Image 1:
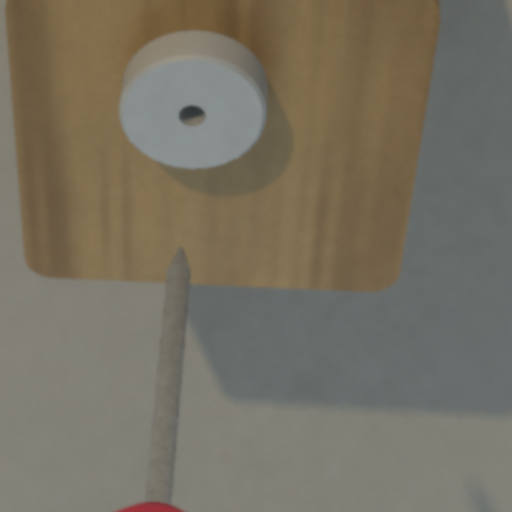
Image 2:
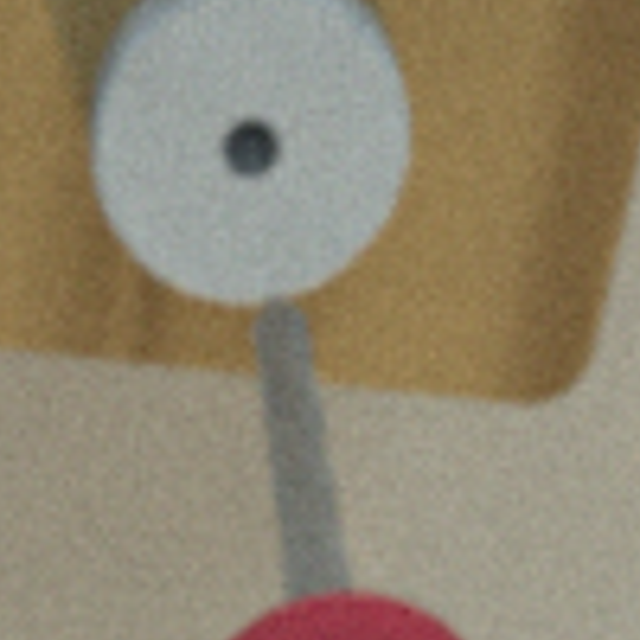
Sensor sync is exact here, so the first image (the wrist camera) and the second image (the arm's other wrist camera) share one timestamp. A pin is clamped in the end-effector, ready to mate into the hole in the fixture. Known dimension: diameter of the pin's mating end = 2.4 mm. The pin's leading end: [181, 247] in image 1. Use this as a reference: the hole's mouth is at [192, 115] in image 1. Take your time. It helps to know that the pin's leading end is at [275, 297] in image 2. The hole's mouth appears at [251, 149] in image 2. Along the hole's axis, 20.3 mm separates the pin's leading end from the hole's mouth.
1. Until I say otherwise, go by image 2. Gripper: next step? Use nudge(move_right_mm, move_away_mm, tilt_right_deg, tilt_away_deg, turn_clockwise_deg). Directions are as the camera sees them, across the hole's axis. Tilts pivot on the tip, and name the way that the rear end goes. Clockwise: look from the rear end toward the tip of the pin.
nudge(0.0, 0.1, 0, -1, 0)
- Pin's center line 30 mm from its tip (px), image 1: [160, 477]
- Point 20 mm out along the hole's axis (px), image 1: [181, 244]
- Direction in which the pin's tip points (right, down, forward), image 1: [0.14, -0.74, 0.66]
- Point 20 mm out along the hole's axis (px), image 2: [275, 296]
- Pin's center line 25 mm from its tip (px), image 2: [314, 560]
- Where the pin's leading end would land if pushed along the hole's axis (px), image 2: [251, 147]
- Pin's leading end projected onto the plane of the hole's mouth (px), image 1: [192, 116]
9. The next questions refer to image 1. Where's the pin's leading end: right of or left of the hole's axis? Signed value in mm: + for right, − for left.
0.0
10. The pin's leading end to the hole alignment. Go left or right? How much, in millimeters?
0.0 mm
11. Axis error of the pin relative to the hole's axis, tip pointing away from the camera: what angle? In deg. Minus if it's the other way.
1
